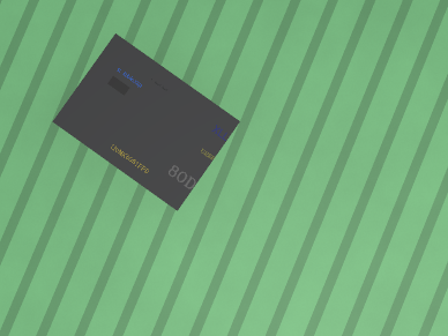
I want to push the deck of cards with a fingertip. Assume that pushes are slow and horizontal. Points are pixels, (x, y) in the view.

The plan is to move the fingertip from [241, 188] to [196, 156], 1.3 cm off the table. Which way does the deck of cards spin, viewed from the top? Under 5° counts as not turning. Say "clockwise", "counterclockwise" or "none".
none
